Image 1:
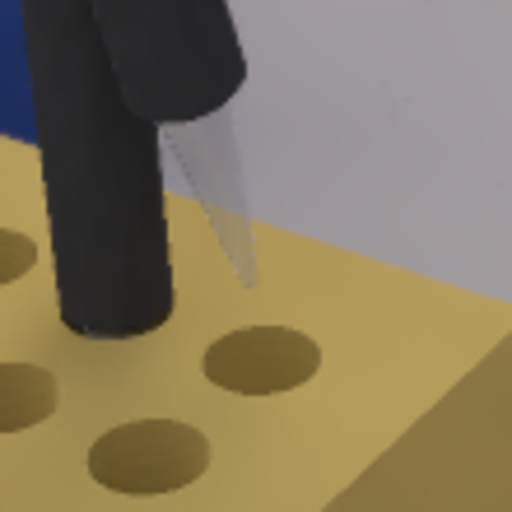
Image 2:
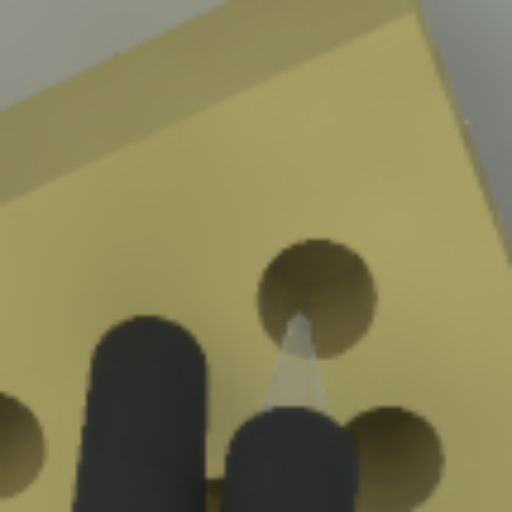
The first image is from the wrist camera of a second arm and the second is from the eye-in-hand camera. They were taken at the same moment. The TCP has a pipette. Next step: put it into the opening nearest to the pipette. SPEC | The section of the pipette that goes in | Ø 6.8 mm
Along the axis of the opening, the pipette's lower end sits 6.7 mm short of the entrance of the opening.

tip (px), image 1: (251, 284)
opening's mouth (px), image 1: (261, 359)
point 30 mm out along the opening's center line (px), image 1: (237, 53)
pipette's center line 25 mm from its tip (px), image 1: (172, 42)
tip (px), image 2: (299, 321)
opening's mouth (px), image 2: (316, 300)
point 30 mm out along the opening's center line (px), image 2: (328, 435)
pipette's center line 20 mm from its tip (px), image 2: (291, 457)
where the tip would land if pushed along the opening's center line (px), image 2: (297, 294)
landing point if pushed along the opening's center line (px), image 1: (257, 348)
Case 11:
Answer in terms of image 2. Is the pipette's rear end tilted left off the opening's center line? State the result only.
yes
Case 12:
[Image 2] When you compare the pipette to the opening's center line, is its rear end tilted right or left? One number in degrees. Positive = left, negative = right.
4
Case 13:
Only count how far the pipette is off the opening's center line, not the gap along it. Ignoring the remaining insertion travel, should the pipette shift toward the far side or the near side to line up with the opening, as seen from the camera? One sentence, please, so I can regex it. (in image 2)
It should shift toward the far side.
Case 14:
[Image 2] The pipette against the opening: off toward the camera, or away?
toward the camera
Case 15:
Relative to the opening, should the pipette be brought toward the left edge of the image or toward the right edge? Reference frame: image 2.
It should be brought toward the right edge.
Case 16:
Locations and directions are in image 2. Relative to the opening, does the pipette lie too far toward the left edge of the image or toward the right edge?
It lies too far toward the left edge.
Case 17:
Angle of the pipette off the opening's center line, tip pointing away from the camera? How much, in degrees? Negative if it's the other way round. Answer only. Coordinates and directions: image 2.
-11
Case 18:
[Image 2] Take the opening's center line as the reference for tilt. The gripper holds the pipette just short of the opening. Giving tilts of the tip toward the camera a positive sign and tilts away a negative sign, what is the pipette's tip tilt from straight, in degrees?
+11°
